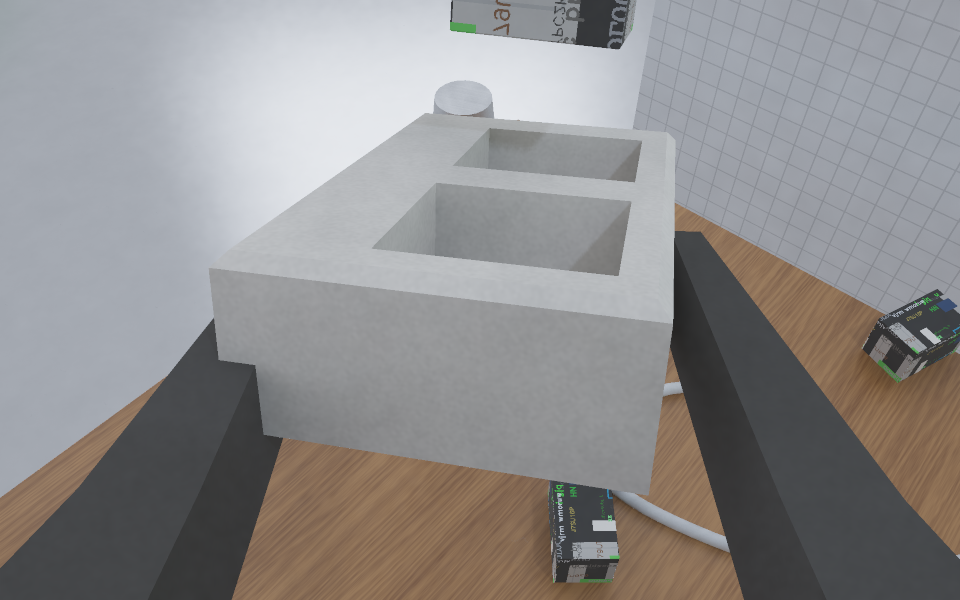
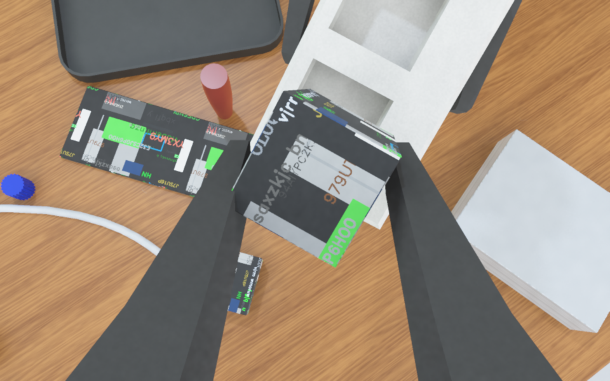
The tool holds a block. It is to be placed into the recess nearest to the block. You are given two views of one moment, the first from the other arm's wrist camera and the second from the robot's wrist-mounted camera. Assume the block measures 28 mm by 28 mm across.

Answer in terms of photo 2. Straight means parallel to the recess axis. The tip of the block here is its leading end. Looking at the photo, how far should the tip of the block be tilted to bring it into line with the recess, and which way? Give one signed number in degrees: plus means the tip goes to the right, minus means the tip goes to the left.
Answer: -2°

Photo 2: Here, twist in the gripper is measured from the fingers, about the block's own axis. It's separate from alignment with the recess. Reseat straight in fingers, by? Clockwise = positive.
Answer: -28°

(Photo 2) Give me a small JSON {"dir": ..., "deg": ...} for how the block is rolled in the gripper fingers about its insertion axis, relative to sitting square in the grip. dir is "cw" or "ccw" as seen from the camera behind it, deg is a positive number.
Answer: {"dir": "cw", "deg": 28}

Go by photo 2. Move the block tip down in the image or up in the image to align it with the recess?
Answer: Up

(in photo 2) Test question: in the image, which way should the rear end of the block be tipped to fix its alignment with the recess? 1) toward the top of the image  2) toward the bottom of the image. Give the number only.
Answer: 2

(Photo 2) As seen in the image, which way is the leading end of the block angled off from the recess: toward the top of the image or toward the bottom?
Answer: bottom

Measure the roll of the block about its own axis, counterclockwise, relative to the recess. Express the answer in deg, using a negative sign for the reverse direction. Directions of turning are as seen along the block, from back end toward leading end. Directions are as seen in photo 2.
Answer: -1

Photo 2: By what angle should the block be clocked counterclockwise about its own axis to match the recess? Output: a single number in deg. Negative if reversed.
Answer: 1
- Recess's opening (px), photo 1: (554, 152)
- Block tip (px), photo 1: (547, 30)
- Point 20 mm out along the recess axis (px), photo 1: (562, 34)
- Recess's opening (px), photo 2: (332, 120)
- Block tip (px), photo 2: (328, 153)
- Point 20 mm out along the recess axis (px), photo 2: (329, 126)
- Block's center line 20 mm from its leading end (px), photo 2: (322, 163)
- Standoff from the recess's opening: 19.7 mm
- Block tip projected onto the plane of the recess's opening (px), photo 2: (331, 144)
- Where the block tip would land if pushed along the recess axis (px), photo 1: (540, 141)
